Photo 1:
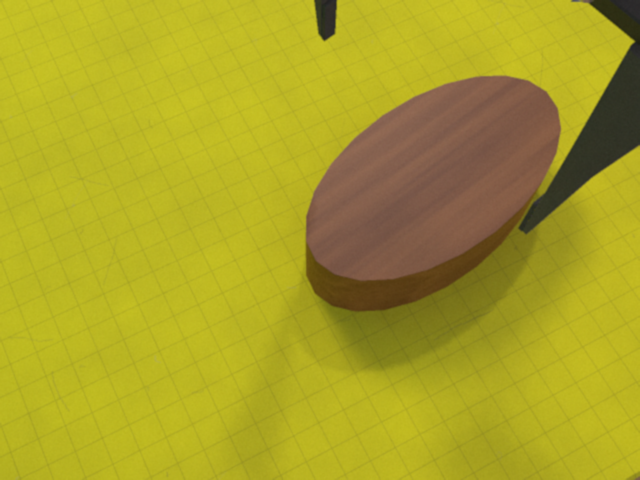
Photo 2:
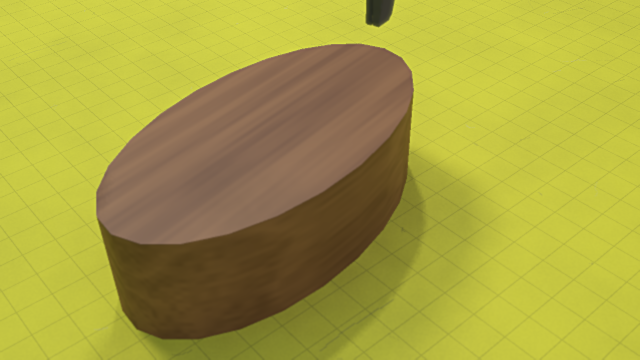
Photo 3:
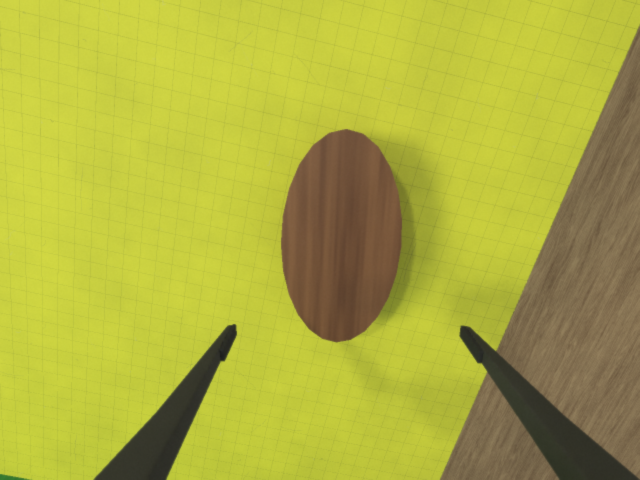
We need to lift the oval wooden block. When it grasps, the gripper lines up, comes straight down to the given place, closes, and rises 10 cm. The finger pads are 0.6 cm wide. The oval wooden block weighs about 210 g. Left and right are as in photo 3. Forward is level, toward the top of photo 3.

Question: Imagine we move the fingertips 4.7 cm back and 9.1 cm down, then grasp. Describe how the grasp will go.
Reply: A finger catches its edge, and pushes it aside.

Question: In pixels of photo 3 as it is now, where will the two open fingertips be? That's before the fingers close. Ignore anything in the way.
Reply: [271, 319] and [407, 319]
